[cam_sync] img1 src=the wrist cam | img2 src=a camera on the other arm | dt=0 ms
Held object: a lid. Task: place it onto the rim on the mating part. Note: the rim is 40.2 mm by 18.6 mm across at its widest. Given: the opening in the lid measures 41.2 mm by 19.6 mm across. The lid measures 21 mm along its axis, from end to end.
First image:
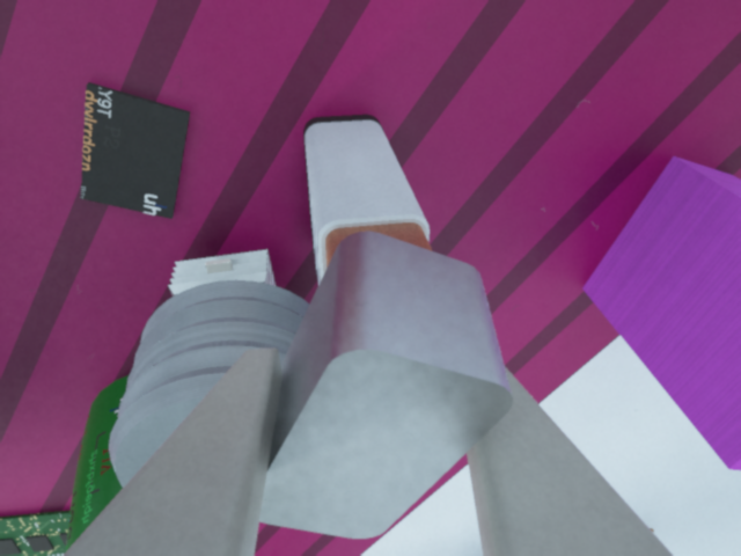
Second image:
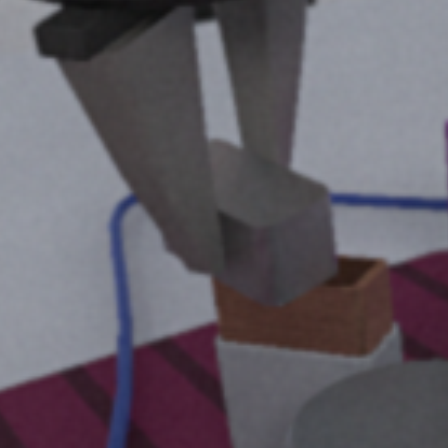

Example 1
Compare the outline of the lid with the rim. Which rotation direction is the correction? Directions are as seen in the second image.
Counterclockwise
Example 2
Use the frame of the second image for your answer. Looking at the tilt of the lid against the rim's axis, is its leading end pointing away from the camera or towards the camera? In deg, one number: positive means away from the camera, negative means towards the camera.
10
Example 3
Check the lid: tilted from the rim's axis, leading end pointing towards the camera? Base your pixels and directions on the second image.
No
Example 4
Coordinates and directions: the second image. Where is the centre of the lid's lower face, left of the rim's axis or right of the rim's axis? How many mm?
Left, 11.2 mm
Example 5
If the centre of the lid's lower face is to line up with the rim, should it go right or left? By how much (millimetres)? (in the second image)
Right, 11.2 mm
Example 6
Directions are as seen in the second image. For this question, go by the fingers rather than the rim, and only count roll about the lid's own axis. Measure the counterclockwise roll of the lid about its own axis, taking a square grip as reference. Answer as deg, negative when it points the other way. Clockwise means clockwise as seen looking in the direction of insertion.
-23
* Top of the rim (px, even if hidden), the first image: (389, 368)
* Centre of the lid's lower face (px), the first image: (363, 346)
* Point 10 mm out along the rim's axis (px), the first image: (400, 412)
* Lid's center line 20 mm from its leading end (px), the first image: (361, 460)
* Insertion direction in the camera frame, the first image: [-0.15, -0.59, 0.79]
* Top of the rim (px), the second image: (298, 267)
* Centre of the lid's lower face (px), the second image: (249, 258)
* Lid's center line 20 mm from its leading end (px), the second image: (237, 183)
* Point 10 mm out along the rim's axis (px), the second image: (293, 228)
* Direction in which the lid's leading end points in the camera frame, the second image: [0.09, 0.78, 0.62]
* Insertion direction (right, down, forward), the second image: [0.10, 0.87, 0.48]
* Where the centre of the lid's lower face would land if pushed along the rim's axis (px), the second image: (251, 272)
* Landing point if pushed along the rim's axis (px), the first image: (359, 330)
